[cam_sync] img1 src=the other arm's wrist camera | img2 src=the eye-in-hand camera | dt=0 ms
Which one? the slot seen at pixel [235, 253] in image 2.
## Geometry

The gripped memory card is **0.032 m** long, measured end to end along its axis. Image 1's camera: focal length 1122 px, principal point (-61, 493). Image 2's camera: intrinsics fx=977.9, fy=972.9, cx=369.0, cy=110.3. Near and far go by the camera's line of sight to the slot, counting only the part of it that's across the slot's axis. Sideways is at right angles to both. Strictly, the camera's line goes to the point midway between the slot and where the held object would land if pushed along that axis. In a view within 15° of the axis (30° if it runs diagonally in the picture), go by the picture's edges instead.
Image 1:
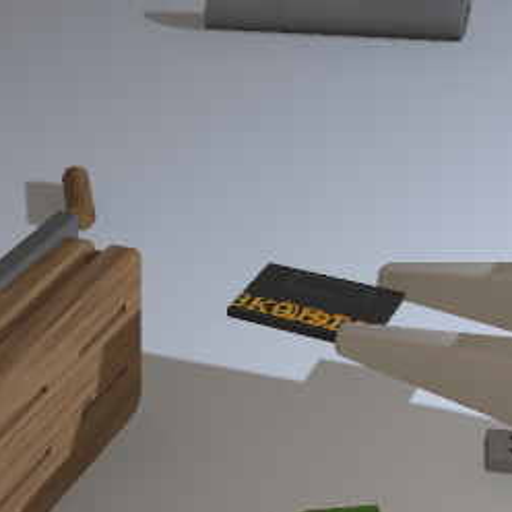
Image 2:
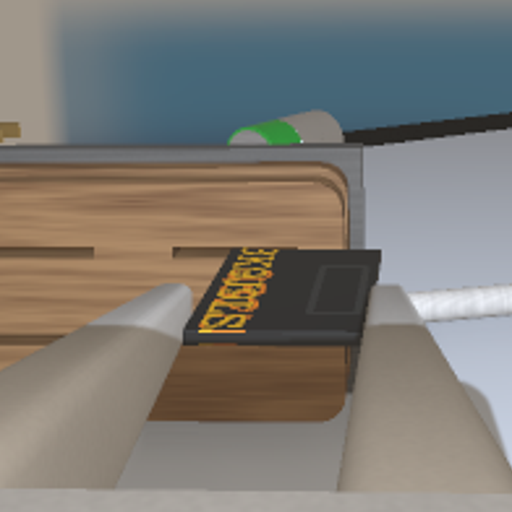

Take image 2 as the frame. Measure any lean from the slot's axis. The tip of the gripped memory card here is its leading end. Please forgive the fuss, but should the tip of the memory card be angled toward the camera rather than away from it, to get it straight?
No
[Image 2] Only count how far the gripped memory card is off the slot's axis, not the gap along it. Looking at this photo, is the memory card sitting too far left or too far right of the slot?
It's sitting too far right.
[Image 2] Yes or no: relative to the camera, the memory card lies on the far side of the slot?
No
